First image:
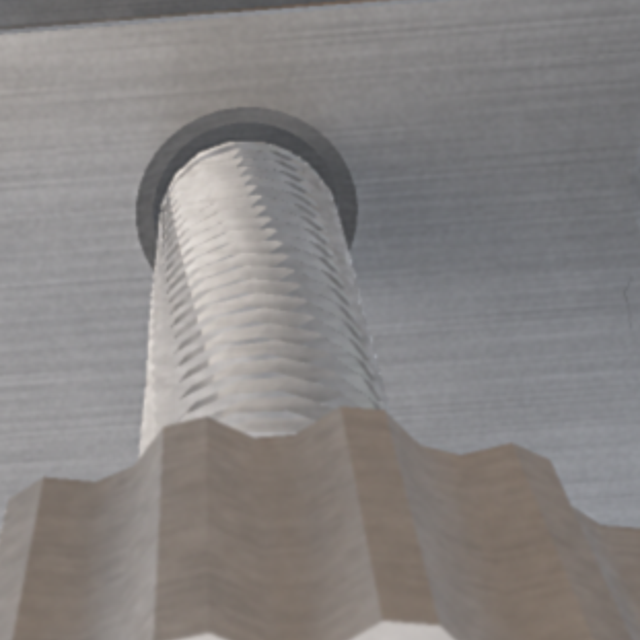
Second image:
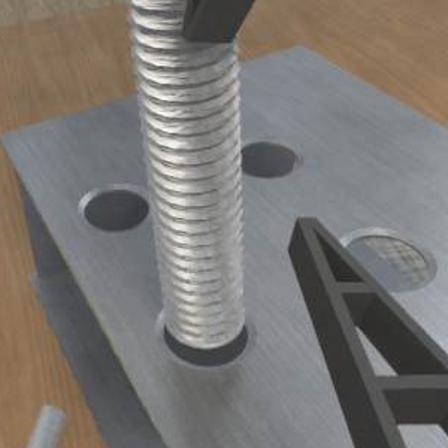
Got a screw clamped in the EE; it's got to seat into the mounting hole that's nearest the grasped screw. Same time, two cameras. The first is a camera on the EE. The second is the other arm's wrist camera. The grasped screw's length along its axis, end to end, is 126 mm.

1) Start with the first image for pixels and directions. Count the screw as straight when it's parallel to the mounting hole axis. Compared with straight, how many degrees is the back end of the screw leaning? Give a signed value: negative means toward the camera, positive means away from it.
-2°
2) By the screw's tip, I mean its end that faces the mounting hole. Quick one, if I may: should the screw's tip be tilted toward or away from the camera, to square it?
Toward
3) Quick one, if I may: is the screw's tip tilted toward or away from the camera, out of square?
Away
